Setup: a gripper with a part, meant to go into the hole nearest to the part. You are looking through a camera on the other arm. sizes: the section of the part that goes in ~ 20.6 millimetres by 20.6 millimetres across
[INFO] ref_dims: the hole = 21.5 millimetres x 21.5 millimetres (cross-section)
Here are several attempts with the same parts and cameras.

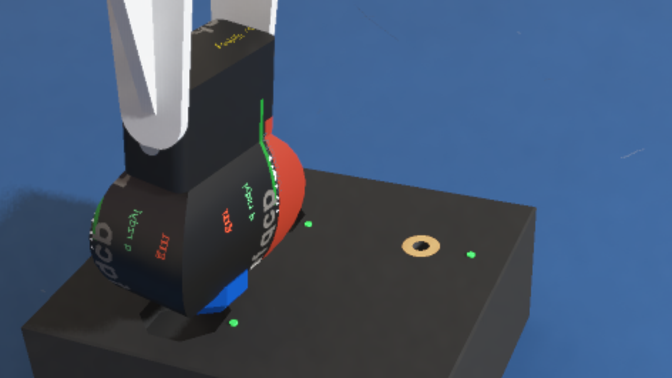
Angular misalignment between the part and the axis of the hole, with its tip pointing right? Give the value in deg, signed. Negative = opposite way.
-6

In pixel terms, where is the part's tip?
[202, 294]

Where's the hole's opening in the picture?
[185, 312]

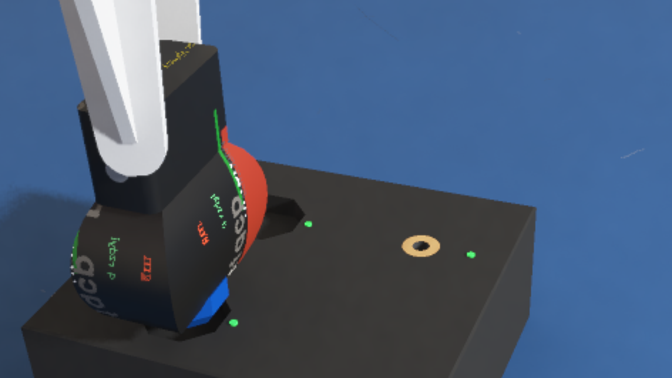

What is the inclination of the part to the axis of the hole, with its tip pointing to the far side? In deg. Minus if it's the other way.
0

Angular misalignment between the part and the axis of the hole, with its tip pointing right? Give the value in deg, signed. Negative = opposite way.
0

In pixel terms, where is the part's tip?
[186, 308]

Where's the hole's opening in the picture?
[185, 312]

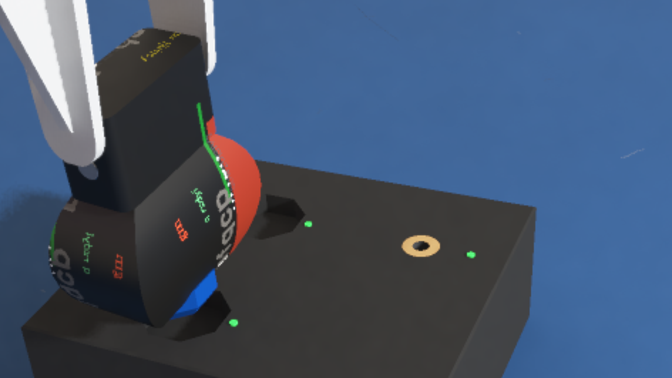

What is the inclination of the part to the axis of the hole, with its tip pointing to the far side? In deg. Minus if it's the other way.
+3

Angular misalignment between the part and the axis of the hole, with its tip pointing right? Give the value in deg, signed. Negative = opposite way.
+2

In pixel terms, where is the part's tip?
[175, 297]

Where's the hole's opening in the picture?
[185, 312]

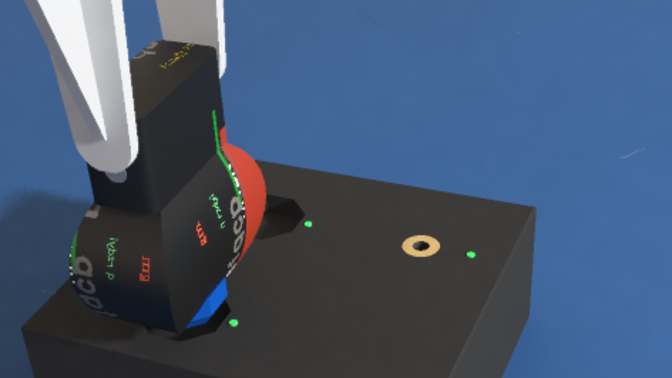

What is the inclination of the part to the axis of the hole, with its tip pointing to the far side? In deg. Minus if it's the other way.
0

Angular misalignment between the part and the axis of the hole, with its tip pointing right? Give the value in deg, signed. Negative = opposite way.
0

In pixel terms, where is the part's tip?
[184, 309]

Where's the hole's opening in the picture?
[185, 312]

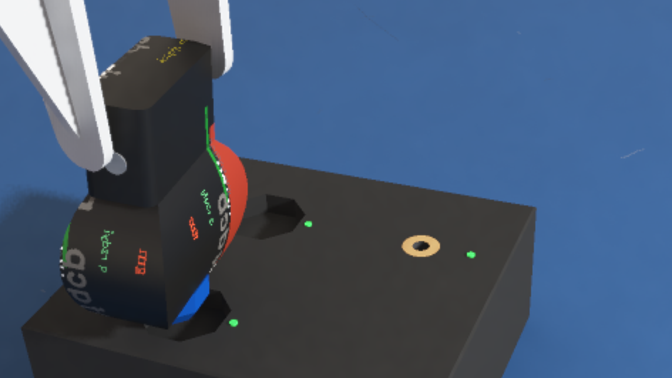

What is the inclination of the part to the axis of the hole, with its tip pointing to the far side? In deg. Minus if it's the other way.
0

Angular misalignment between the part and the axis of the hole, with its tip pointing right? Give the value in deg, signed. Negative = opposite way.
-4

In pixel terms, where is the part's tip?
[165, 306]

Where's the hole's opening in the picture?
[185, 312]

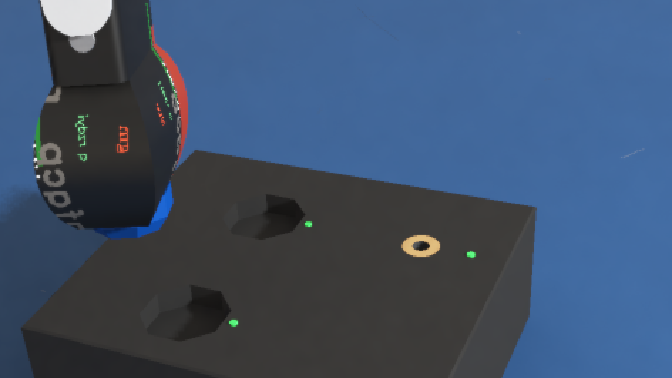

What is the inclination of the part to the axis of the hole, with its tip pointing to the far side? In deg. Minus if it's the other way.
-10

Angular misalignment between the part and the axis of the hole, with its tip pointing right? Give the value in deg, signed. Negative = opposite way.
-2

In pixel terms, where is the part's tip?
[130, 225]

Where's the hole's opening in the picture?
[185, 312]

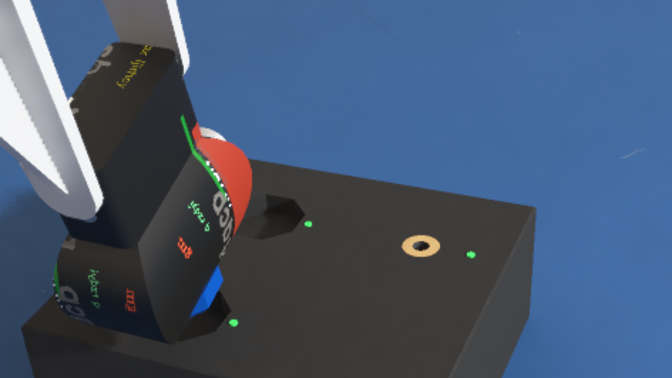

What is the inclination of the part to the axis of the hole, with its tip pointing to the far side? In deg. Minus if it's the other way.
+14

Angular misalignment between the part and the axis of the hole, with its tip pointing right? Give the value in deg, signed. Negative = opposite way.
+8

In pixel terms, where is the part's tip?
[182, 294]

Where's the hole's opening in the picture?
[185, 312]

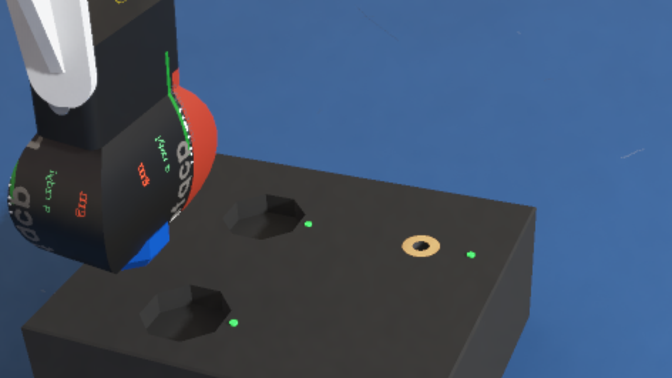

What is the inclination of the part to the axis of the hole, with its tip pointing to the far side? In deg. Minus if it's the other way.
+2

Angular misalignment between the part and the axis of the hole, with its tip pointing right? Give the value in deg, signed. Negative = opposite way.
-4

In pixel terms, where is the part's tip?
[125, 250]

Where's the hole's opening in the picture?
[185, 312]
